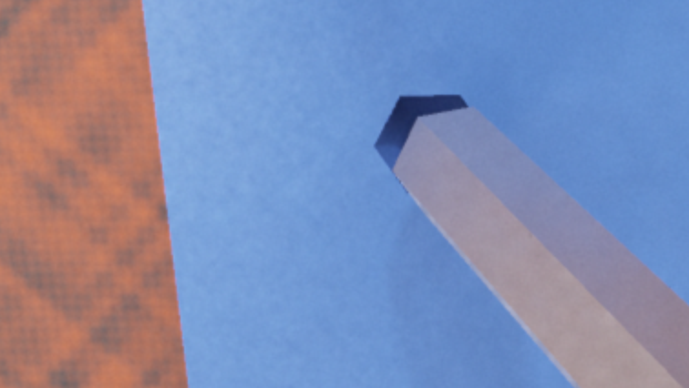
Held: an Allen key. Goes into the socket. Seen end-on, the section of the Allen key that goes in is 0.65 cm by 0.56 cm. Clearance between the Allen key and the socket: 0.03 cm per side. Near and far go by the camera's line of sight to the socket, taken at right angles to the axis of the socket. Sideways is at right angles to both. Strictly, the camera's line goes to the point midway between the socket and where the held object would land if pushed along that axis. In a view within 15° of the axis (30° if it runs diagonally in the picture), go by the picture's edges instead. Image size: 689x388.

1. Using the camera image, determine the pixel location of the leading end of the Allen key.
[445, 156]

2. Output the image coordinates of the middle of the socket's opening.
[433, 144]

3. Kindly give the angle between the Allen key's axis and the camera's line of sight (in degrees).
29.7°

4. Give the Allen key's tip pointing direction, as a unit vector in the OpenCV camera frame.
[-0.44, -0.22, 0.87]

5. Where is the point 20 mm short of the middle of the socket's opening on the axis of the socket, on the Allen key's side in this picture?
[360, 310]

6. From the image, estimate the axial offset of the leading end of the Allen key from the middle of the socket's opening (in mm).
4.0 mm

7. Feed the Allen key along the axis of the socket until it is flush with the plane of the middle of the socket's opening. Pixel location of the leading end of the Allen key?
[457, 129]

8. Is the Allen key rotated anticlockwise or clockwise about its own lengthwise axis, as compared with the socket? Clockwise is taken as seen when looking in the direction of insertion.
clockwise

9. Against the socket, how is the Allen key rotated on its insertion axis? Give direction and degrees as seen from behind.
Clockwise 1.5°

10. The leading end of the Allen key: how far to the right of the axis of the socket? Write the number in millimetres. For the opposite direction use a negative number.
0.9

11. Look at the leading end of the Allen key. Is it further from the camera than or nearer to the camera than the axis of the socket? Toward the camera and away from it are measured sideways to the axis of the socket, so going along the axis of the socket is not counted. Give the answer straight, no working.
nearer

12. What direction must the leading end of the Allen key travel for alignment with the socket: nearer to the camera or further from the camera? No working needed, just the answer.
further
